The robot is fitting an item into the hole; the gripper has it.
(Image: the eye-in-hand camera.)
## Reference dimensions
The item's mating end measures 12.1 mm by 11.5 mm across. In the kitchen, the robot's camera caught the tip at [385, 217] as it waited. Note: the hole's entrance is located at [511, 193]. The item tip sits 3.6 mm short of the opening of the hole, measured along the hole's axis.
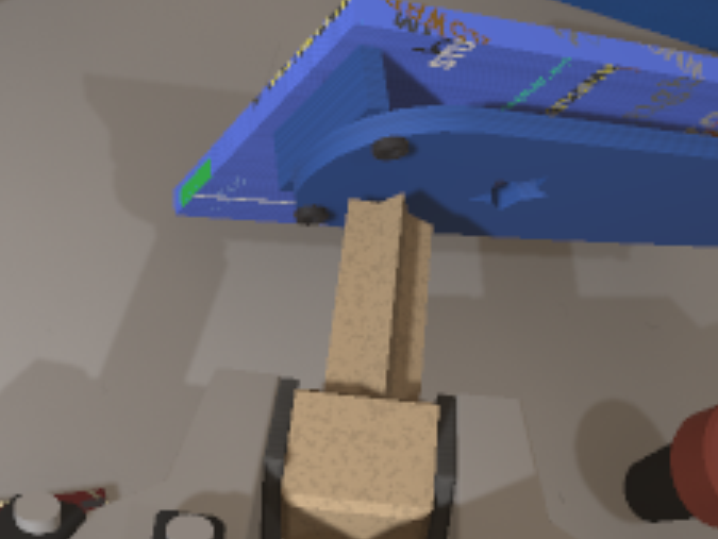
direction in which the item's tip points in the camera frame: [0.04, -0.68, 0.73]
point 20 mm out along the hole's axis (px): [537, 326]
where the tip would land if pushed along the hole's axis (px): [382, 193]
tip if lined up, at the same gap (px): [516, 216]
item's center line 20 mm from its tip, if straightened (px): [407, 359]
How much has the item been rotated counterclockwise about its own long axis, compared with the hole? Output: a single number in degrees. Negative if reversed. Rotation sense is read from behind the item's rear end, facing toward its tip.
24.4
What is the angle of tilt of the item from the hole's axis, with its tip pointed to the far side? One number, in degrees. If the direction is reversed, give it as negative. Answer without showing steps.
22.7
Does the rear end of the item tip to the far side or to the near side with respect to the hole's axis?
near side
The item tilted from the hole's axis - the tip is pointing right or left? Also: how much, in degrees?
9.5° right
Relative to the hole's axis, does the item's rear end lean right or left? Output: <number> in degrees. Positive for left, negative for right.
9.5
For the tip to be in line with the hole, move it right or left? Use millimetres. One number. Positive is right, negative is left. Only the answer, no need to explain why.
17.9
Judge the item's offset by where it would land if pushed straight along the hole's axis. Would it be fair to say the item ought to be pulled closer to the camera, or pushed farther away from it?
pushed
